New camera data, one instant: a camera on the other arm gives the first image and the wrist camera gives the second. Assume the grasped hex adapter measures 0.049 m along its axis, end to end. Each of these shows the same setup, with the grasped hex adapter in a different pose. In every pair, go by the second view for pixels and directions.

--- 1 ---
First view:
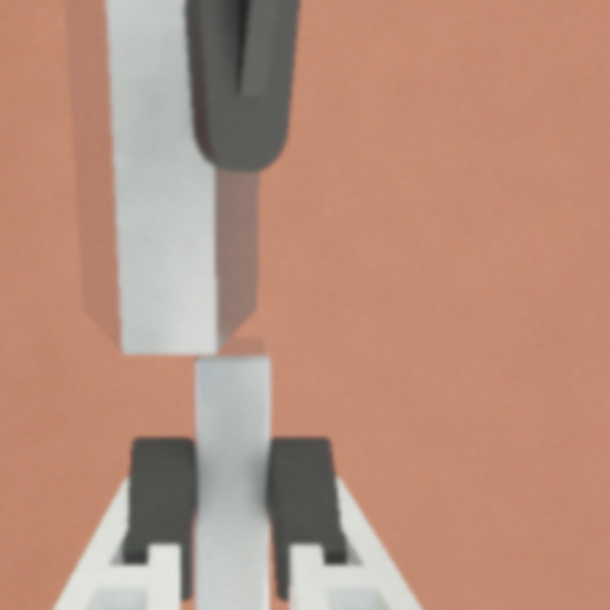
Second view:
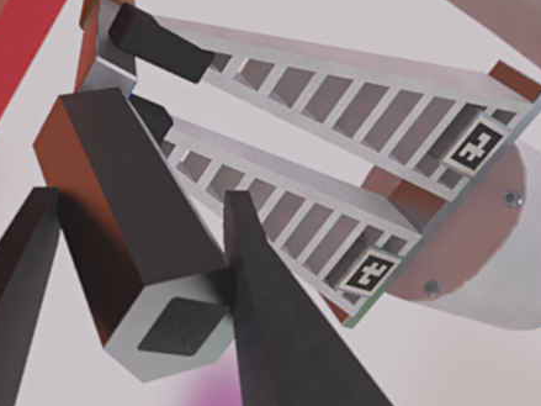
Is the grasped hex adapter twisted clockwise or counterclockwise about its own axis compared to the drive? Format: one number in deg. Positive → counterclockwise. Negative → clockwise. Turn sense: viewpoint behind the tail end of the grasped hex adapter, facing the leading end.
0
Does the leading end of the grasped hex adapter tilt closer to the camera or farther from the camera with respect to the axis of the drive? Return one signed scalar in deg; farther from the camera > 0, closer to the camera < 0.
-8
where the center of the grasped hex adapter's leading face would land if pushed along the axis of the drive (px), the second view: (91, 125)

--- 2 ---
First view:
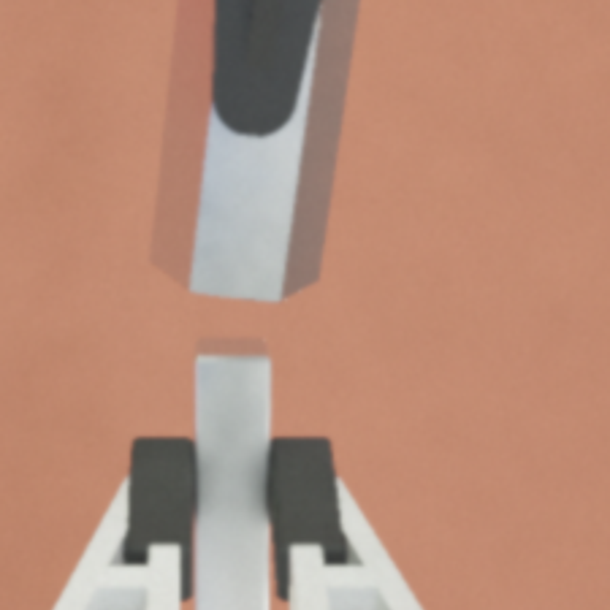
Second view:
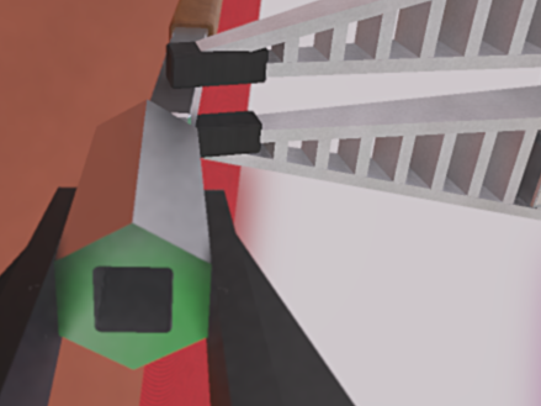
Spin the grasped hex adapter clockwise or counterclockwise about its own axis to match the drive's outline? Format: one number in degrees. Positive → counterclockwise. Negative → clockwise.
1
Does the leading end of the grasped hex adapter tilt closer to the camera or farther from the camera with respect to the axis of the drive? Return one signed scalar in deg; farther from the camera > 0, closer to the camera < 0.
8
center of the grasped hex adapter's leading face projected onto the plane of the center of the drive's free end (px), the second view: (153, 133)

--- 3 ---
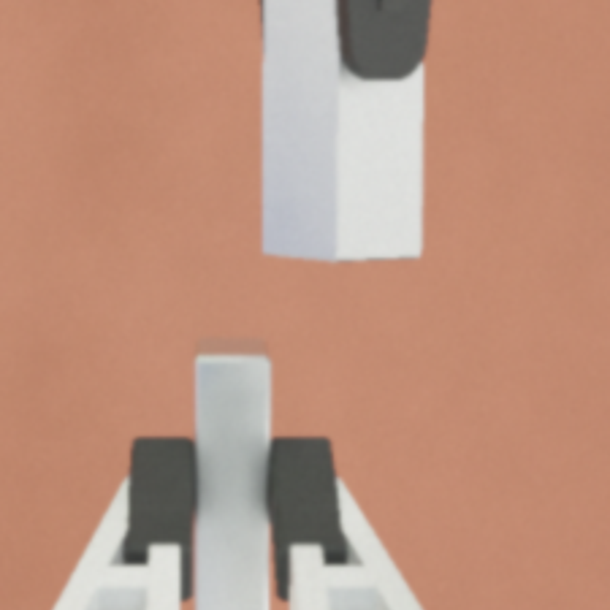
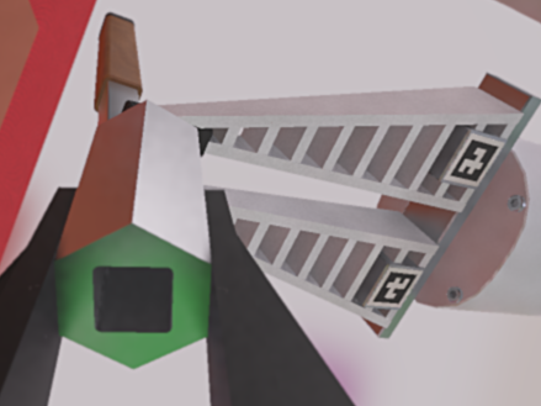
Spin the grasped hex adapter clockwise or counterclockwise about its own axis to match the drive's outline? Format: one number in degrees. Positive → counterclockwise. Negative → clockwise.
-19
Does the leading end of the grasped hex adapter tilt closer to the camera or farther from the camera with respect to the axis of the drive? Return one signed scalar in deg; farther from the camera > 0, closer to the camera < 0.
2
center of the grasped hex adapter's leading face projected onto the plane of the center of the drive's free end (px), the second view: (144, 129)

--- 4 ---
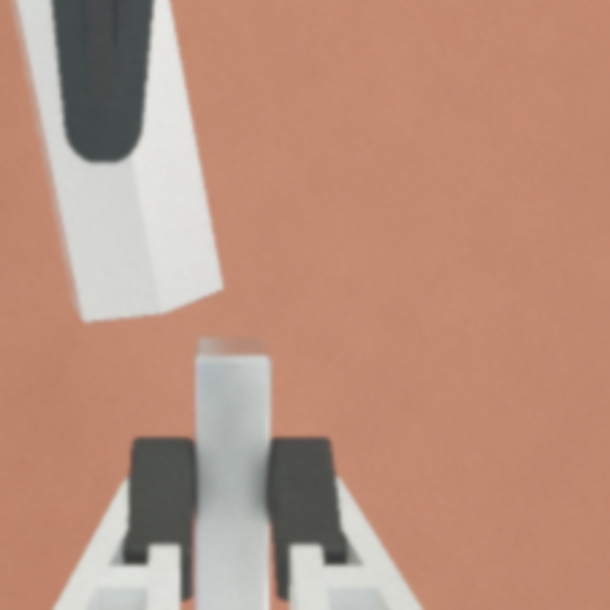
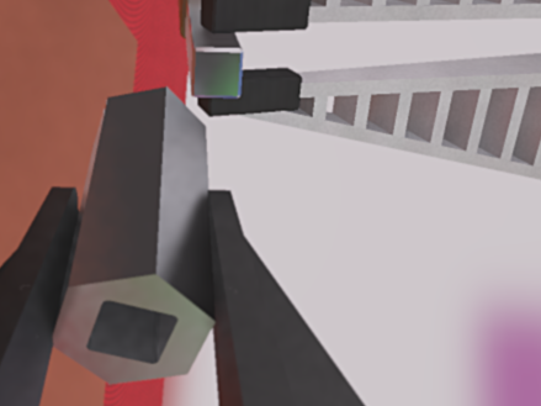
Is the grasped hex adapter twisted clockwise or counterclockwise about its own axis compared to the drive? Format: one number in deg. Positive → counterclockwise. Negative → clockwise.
-17
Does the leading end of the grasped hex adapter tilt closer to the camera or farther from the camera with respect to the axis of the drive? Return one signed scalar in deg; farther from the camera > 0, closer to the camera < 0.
-11
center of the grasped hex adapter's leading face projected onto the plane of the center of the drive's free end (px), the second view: (149, 129)

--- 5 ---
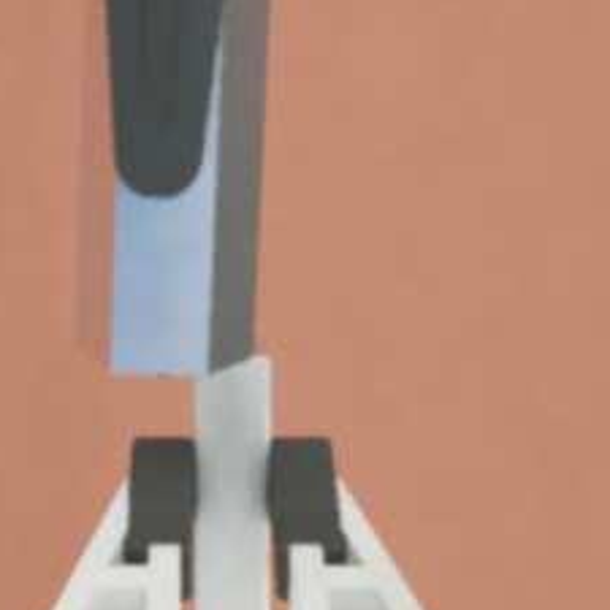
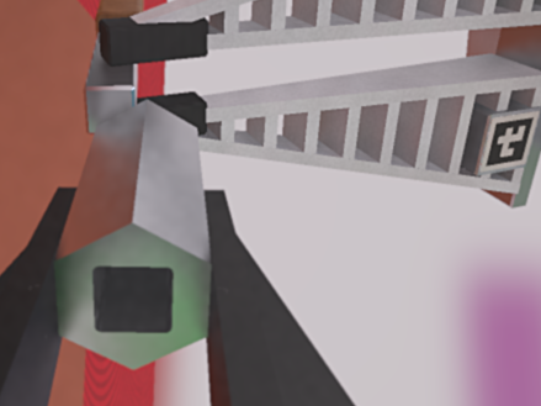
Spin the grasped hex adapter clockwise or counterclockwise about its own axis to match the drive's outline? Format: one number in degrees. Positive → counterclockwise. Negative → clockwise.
2
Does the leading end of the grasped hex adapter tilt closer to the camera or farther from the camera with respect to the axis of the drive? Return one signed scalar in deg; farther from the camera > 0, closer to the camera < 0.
2
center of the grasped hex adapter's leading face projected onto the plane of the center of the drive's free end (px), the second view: (146, 152)
